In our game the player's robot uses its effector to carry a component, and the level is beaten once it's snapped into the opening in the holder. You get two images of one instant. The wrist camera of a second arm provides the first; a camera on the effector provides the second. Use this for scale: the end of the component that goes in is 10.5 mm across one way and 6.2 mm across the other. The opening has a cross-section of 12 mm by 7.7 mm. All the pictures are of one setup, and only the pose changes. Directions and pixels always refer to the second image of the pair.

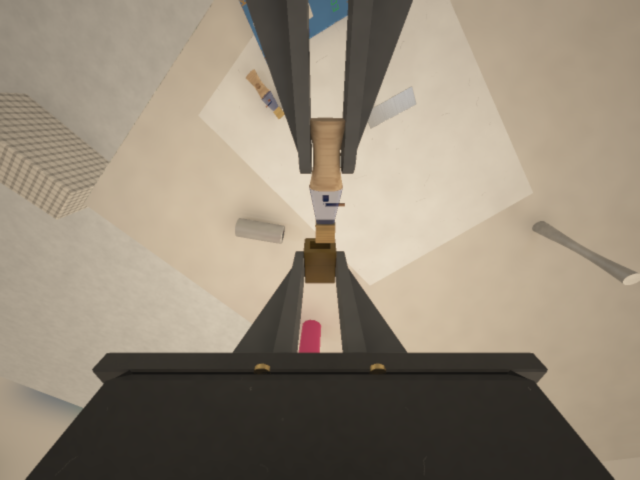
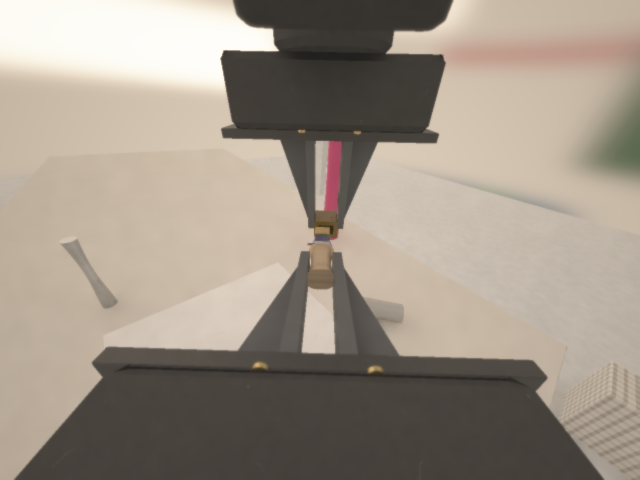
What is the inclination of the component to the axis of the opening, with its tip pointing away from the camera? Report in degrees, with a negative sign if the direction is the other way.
0
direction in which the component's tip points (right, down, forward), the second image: [0.03, -0.48, 0.88]
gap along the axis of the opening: 4.8 mm

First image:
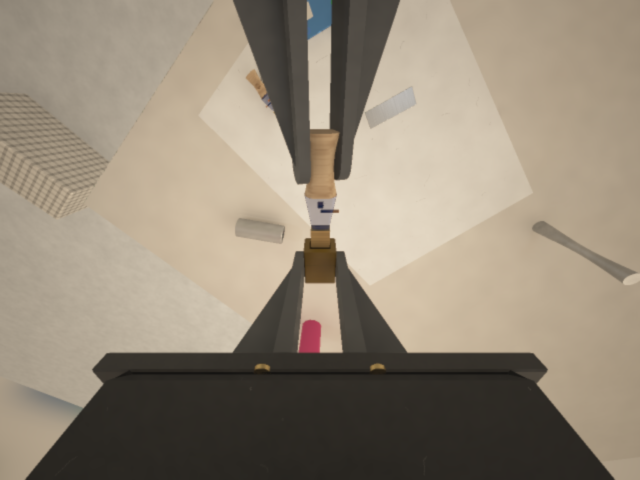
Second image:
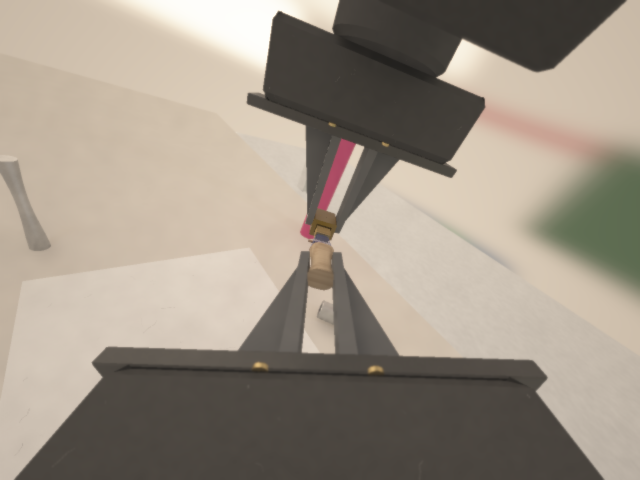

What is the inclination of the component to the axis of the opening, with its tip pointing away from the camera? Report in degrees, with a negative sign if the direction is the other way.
0
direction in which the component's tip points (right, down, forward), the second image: [0.03, -0.48, 0.88]
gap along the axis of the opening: 0.2 mm
